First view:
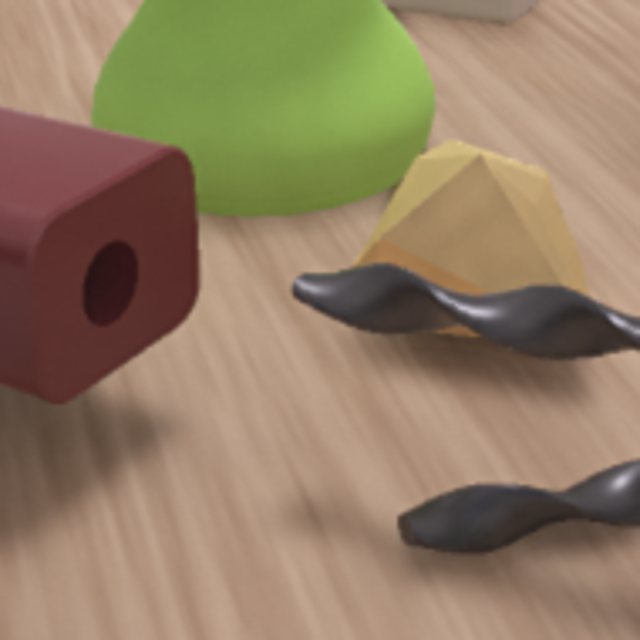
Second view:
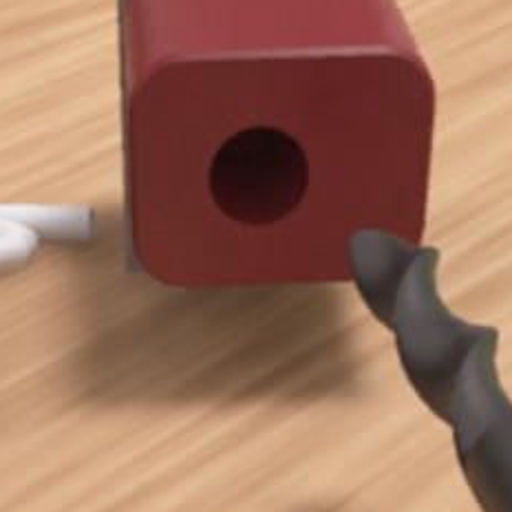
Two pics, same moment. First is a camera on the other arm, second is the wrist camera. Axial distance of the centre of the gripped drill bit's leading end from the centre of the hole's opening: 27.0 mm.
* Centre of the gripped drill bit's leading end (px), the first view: [308, 287]
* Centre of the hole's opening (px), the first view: [110, 283]
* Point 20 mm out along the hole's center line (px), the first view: [217, 315]
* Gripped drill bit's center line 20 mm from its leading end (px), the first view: [428, 304]
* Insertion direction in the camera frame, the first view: [-0.76, -0.22, 0.62]
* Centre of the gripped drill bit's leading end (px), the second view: [386, 253]
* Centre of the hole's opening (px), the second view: [258, 176]
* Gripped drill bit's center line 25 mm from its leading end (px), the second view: [433, 326]
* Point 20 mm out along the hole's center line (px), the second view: [270, 237]
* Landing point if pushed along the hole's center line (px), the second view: [359, 171]
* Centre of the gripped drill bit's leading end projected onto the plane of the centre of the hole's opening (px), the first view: [164, 247]

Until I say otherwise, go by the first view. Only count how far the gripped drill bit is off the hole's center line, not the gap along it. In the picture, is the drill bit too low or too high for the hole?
It's too high in the picture.

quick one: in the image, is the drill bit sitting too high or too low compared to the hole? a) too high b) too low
a

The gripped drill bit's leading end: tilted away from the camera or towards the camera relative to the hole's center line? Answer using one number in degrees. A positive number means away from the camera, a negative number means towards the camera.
0

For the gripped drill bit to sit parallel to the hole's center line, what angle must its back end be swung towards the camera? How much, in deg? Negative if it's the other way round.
0

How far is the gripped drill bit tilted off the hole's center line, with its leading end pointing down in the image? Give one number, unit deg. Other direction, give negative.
7

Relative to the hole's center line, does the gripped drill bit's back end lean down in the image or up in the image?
Up

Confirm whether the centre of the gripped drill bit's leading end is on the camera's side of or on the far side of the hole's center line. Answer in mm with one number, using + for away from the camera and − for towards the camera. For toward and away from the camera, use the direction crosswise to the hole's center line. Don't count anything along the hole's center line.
11.2

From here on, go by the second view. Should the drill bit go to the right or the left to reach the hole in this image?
The left

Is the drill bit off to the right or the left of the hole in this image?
The right
